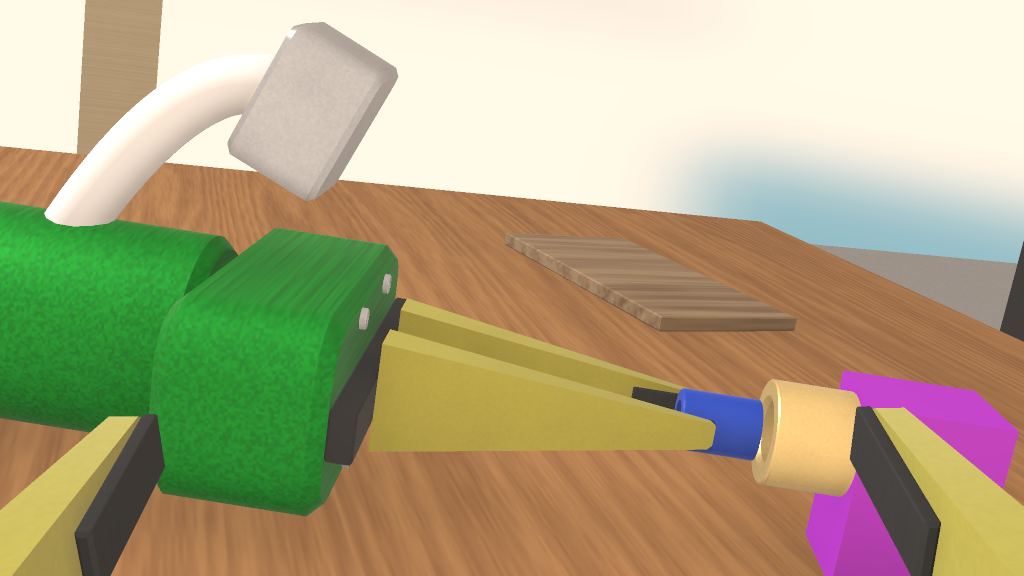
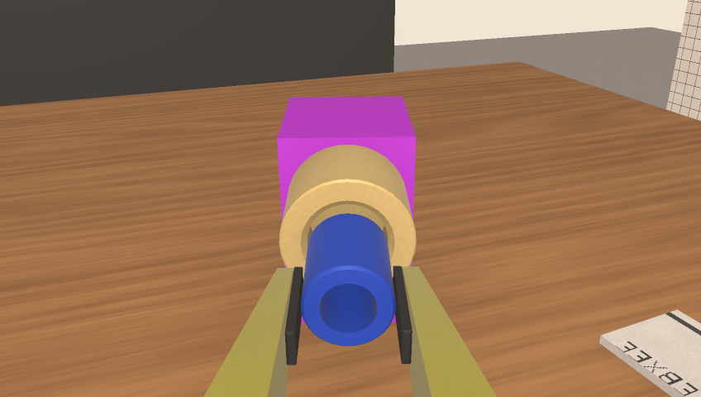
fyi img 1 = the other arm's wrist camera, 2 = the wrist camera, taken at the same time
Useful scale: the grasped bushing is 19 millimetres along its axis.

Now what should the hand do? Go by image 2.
It's lined up and straight, so guide it straight in.
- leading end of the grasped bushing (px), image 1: (755, 430)
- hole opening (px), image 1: (764, 431)
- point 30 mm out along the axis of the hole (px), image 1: (643, 412)
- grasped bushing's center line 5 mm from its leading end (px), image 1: (735, 427)
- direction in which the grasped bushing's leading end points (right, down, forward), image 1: [0.99, 0.16, -0.01]
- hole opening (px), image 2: (347, 243)
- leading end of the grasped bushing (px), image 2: (347, 250)
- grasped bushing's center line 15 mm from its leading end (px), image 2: (348, 293)
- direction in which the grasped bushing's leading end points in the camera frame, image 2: [-0.01, -0.40, 0.92]
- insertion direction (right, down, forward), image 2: [-0.01, -0.40, 0.92]
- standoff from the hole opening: 2.2 mm
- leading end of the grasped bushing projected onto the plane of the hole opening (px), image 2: (347, 244)
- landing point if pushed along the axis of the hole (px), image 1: (764, 431)
